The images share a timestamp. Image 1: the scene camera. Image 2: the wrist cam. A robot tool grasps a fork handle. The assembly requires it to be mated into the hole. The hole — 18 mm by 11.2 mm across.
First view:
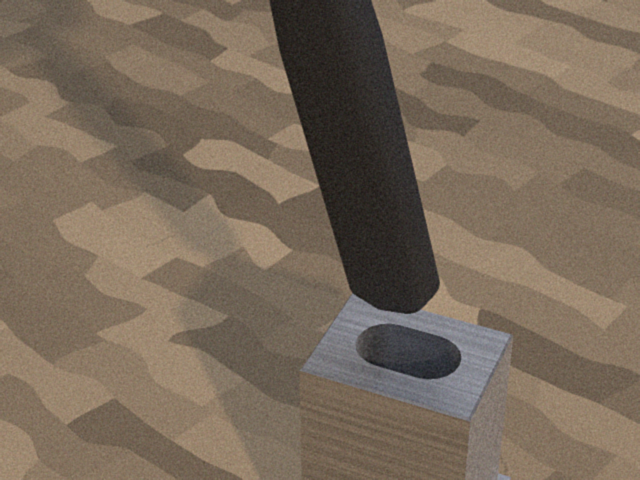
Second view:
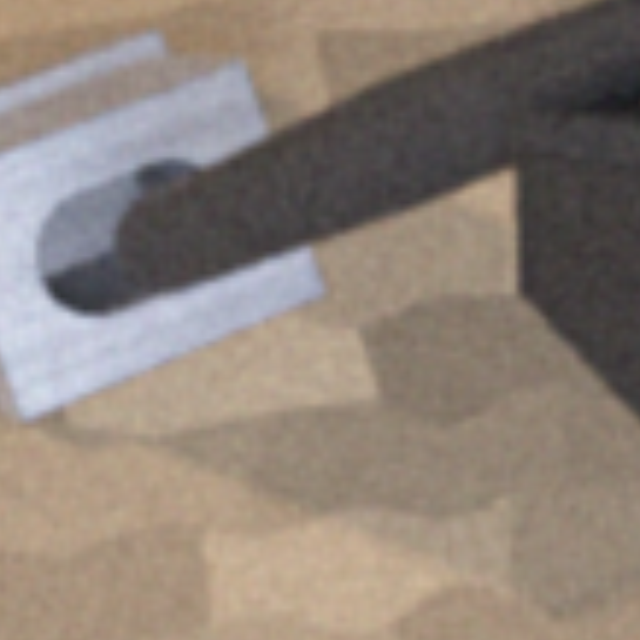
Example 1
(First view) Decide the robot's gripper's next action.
Swing the fork handle's back end 12.3 degrees right and 5.6 degrees away from the camera, pivoting on its leading end. Shift the fork handle 2 mm right. Then slide it straight in.
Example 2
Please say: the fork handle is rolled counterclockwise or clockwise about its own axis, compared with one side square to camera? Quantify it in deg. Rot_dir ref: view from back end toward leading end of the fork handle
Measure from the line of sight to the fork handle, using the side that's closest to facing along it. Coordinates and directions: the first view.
Clockwise, 31.9 degrees
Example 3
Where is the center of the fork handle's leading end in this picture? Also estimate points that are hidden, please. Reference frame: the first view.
(398, 301)
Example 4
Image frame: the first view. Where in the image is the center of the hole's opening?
(408, 350)
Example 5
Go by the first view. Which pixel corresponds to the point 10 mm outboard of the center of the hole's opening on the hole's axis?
(410, 304)
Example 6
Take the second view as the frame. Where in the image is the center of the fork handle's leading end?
(183, 235)
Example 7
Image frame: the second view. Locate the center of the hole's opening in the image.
(134, 238)
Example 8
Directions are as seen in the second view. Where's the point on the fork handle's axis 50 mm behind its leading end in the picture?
(450, 123)
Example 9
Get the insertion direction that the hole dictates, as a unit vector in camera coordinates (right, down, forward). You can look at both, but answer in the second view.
[-0.30, 0.02, 0.95]
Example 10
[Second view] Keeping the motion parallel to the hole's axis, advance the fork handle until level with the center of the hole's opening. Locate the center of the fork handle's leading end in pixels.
(154, 227)
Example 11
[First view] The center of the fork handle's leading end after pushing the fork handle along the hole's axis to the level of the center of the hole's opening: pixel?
(396, 348)
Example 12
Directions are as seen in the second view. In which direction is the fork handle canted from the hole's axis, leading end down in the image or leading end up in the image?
Down
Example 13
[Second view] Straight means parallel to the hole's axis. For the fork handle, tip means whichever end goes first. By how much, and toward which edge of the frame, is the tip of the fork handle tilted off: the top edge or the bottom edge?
12.1° toward the bottom edge
